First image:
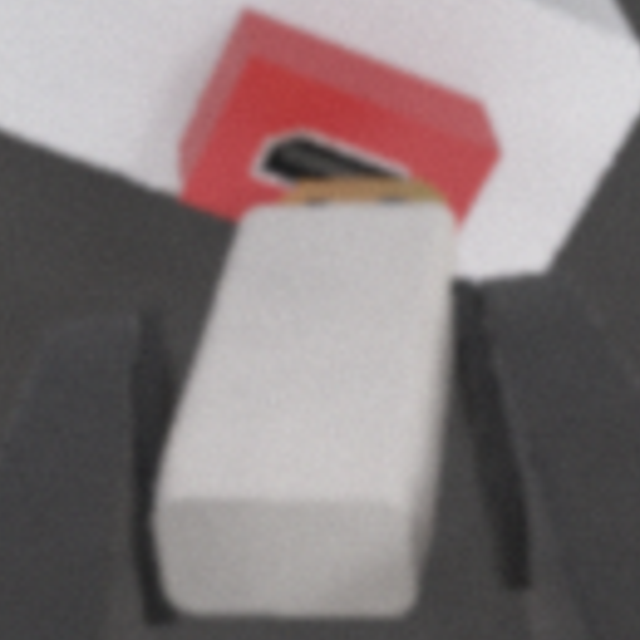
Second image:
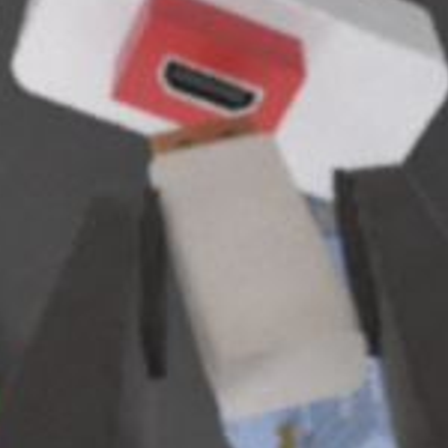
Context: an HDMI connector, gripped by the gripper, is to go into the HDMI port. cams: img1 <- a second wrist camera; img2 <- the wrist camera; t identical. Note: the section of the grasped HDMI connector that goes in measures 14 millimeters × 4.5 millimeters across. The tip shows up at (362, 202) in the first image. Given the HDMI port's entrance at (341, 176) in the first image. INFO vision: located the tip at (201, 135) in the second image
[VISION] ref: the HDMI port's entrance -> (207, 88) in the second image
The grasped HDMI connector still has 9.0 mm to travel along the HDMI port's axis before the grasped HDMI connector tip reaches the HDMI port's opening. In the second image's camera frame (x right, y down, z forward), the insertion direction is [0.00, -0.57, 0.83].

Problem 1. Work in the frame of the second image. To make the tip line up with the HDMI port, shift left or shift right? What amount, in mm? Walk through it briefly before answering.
Tip at (201, 135), HDMI port at (207, 88)
Gap along the axis ≈ 9.0 mm
Pushed straight in, it lands at (201, 101)
Its miss has a component of 6.6 px left
Scale that way ≈ 6.9 px/mm
Offset = 6.6 / 6.9 = 1.0 mm
So: 1.0 mm right

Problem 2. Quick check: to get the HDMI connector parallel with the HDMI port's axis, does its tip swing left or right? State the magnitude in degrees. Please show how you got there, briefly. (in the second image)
Tip at (201, 135)
30 mm back along its center line: (253, 270)
If it were straight, that would be at (202, 276)
The difference has a component of 51.3 px right
At about 8.43 px/mm, that's 51.3 / 8.43 = 6.1 mm
Its rear end leans asin(6.1 / 30) = 12° that way, so its tip points left
So: 12 degrees right

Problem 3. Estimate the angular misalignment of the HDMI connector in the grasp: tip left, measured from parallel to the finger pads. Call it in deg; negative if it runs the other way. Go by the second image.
+10

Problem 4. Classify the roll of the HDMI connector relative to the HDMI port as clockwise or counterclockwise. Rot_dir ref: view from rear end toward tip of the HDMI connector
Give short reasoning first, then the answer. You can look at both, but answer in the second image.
Across its tip, its midline runs from (152, 146) to (250, 125)
Matched to the HDMI port, that would run from (155, 123) to (245, 147)
So it's rolled about 31° counterclockwise
So: counterclockwise

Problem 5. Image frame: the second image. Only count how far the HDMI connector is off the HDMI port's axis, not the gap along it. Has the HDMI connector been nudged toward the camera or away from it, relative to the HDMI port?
Away from it

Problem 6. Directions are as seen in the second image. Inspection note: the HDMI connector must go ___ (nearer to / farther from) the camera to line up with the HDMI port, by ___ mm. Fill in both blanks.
Nearer to, 2.1 mm
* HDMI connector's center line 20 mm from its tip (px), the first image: (335, 327)
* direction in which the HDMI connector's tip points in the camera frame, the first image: [0.17, -0.49, 0.86]
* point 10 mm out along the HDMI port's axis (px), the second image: (208, 126)
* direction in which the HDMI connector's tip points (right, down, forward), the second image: [-0.20, -0.55, 0.81]
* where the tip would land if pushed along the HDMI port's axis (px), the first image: (352, 154)
